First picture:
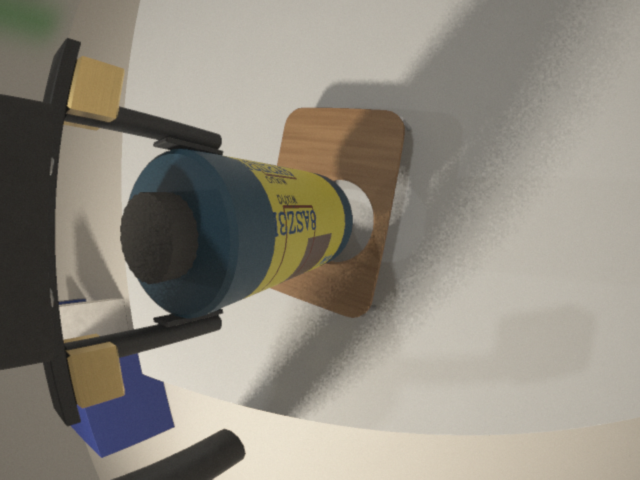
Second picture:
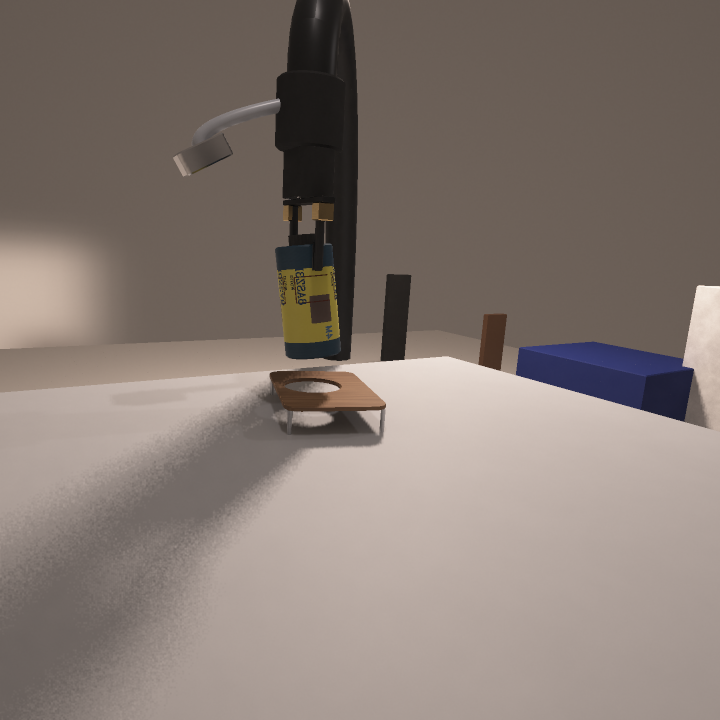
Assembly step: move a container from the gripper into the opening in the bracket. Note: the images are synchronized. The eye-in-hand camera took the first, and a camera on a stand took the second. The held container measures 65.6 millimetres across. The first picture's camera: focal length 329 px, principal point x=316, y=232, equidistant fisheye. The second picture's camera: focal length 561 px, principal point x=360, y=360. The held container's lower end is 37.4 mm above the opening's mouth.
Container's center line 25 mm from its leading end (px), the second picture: x=311, y=333
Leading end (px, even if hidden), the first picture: x=309, y=219

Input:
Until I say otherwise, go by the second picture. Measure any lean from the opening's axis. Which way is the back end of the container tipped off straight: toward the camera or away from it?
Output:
The back end is tipped away from the camera.

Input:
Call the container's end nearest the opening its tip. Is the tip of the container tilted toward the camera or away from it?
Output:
toward
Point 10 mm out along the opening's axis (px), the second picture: x=312, y=376
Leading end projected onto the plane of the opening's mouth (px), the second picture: x=312, y=384
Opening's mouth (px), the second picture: x=312, y=384
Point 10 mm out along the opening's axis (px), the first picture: x=327, y=220
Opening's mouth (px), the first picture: x=333, y=220

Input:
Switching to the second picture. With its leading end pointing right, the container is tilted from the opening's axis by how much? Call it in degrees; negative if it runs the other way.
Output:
8.0
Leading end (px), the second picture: x=313, y=354
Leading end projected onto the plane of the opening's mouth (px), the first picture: x=333, y=221
